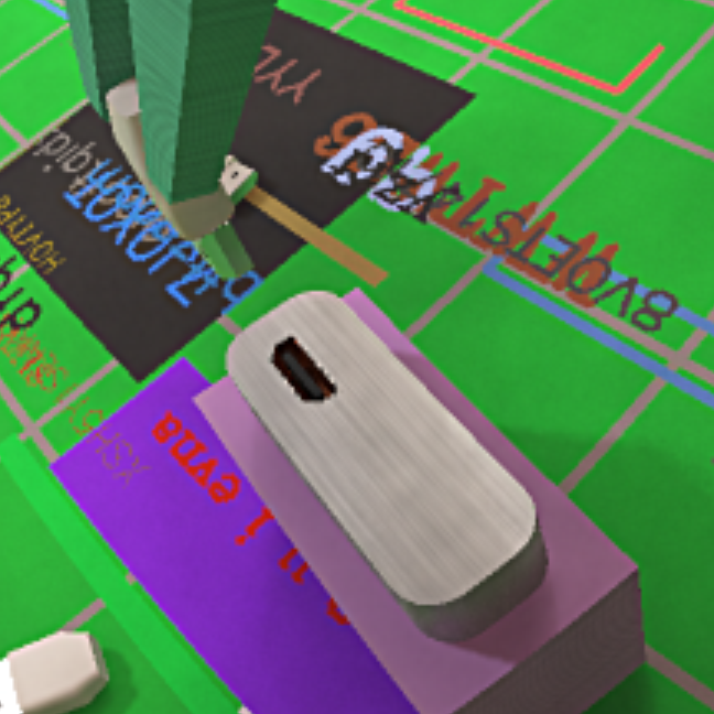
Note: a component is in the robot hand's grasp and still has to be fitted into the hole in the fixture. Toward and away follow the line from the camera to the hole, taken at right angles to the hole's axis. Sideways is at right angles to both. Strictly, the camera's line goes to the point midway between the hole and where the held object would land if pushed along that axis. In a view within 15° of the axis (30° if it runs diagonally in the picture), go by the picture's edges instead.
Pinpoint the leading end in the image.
(222,256)

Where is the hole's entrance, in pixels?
(300,371)

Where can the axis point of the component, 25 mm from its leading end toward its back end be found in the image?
(141,114)

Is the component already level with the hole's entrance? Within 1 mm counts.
no

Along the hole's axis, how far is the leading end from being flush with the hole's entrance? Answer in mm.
27.1 mm

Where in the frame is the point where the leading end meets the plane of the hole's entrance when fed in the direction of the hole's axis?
(283,366)

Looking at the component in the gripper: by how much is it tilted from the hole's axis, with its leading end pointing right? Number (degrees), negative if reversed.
1

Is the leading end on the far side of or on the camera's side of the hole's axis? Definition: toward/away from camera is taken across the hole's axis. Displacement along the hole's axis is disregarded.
far side

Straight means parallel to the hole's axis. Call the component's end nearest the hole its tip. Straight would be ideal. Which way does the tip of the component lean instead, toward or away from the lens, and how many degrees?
Toward the lens, 9°
